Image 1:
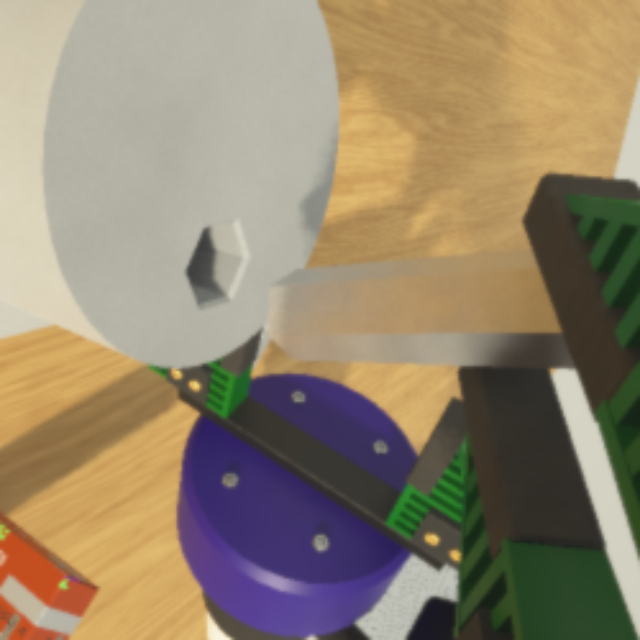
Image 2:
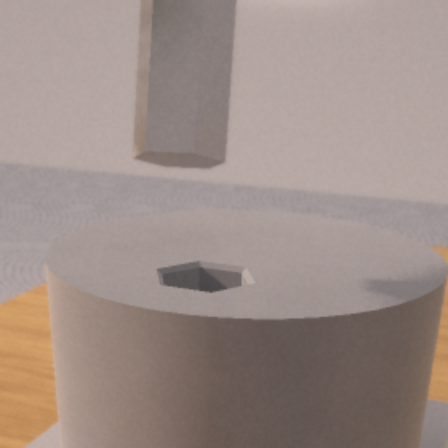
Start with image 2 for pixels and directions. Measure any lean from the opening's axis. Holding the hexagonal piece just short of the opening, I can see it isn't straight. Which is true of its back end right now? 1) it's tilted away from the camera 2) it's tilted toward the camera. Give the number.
1
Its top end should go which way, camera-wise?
Toward the camera.
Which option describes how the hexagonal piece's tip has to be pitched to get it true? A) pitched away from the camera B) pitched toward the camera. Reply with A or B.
A
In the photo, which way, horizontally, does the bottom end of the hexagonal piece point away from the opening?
Left
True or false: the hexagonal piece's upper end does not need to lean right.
true
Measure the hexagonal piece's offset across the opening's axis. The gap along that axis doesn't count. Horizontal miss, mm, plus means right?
-4.8 mm
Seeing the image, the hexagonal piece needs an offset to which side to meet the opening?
The right
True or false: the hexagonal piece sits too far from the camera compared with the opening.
False
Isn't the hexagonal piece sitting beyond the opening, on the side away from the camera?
No
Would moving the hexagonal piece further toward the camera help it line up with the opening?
No
